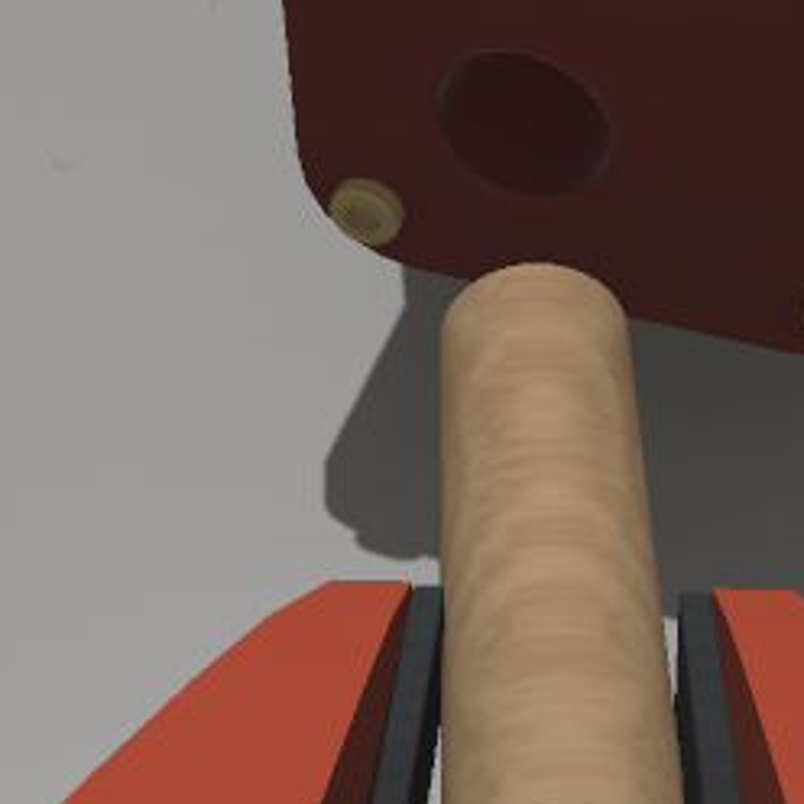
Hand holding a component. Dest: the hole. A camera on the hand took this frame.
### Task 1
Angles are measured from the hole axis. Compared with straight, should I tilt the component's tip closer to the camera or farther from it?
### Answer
Closer to the camera.
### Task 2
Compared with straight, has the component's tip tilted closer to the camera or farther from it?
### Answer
Farther from the camera.
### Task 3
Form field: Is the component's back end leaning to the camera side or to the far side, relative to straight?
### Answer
The back end leans 14° to the camera side.
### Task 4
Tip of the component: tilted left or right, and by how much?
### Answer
Left by 16°
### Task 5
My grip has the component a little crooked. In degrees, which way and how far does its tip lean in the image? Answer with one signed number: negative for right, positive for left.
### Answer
16°
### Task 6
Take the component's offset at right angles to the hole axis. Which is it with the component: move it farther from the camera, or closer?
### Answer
Move it closer to the camera, 6.0 mm.
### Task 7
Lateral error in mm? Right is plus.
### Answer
6.5 mm
